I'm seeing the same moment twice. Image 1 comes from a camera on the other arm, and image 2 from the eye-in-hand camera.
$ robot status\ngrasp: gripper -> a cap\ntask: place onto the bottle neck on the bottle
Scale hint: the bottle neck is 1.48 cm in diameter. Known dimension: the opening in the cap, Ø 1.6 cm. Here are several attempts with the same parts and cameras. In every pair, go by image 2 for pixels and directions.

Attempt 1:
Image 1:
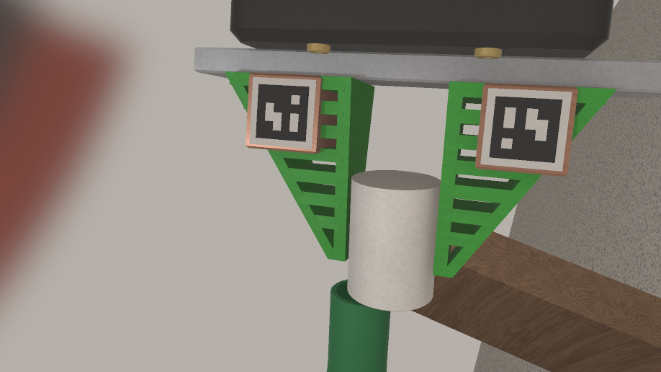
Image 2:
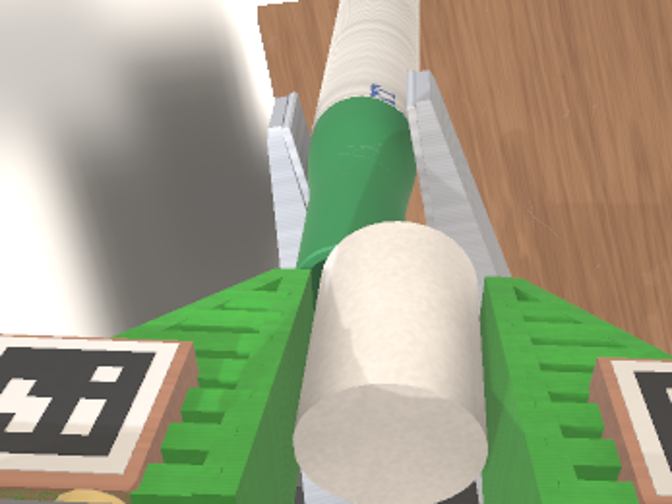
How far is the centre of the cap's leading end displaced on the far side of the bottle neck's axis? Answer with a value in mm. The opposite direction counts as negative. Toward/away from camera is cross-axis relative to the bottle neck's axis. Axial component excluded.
-2

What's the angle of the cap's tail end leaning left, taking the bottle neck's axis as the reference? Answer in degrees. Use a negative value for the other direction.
1

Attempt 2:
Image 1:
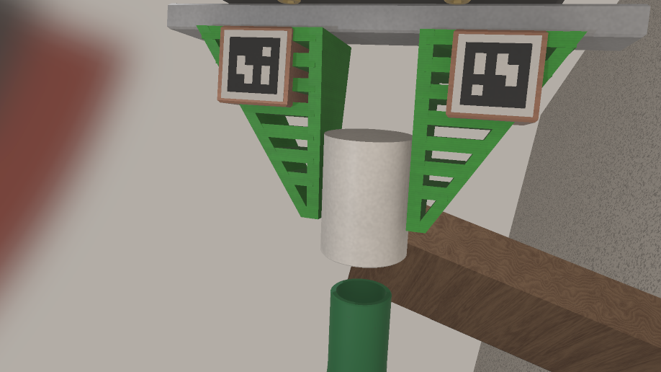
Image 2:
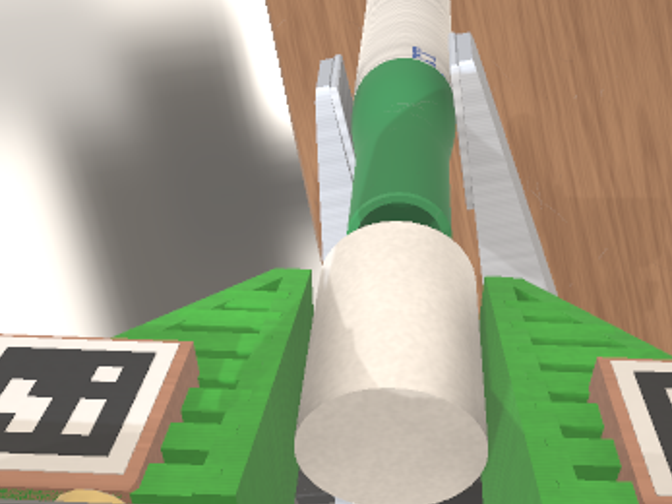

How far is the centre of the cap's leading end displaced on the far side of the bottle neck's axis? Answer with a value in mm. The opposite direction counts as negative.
0

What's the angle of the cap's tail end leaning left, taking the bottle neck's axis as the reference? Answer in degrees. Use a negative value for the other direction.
0

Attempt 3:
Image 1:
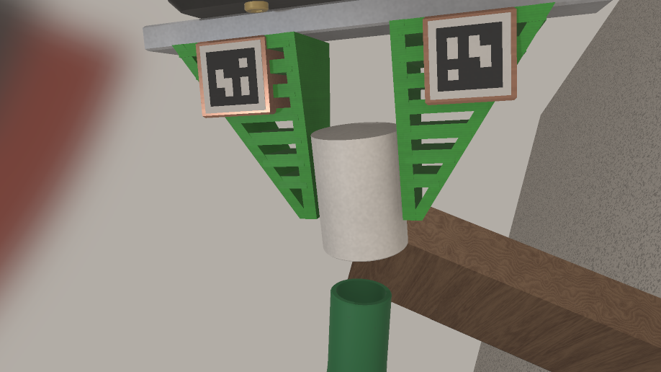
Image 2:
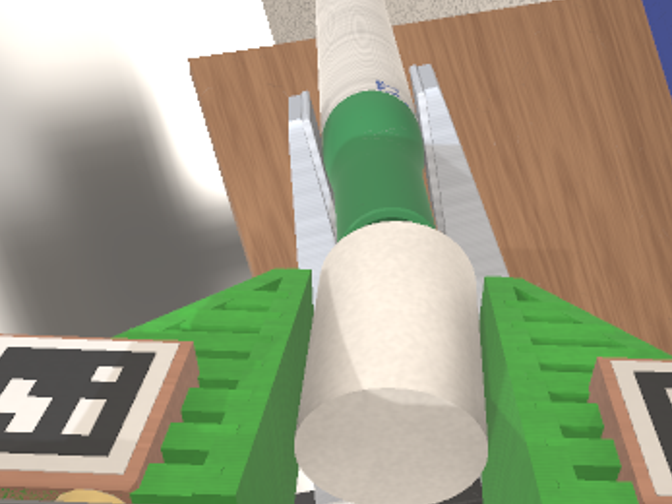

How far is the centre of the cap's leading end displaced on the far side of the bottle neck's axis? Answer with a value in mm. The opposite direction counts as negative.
-2

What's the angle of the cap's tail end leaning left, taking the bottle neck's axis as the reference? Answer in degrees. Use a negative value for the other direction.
7

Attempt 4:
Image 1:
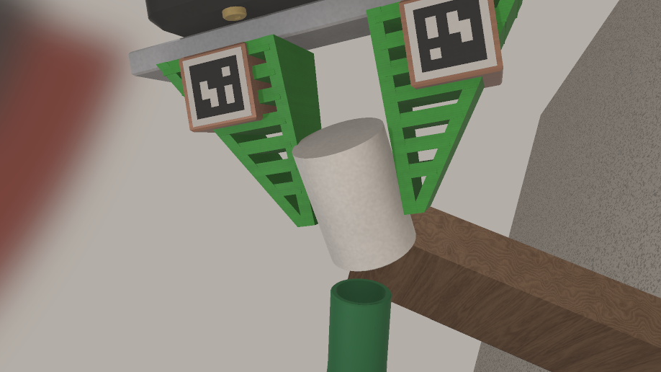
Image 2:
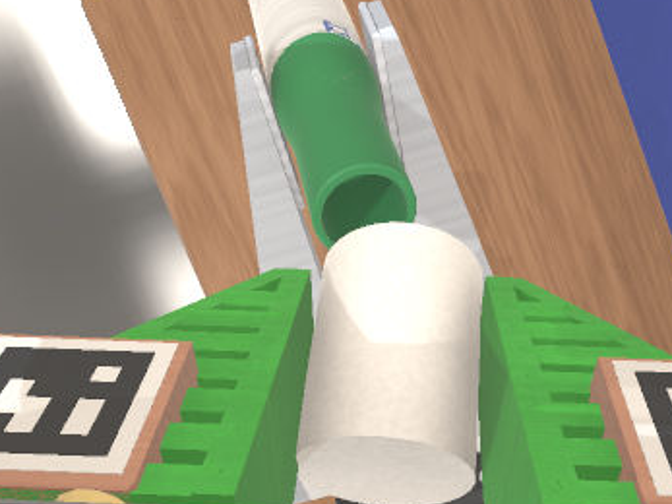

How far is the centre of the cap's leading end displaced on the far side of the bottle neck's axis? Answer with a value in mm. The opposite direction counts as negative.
2

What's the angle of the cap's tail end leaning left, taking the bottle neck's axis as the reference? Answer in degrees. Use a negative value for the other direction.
20

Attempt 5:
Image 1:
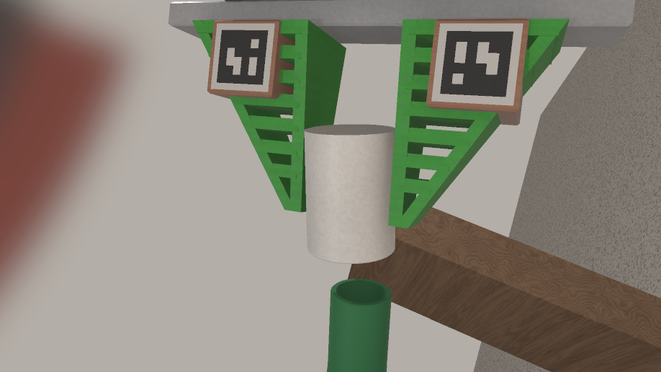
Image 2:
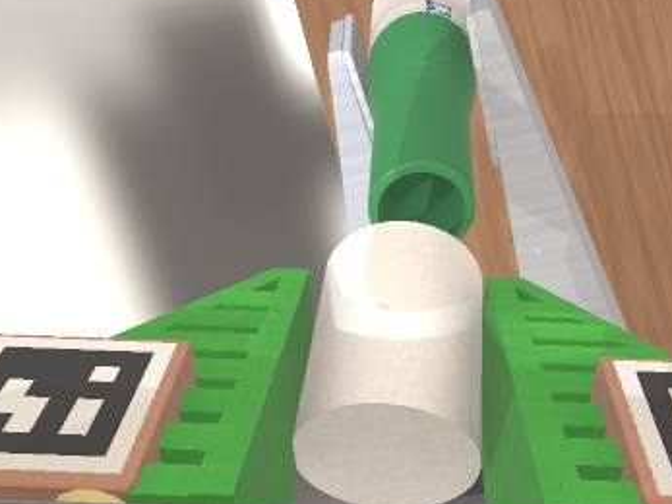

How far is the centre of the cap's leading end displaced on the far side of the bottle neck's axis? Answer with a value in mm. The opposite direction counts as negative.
3

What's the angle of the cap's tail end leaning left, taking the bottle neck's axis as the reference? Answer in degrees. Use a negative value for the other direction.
3
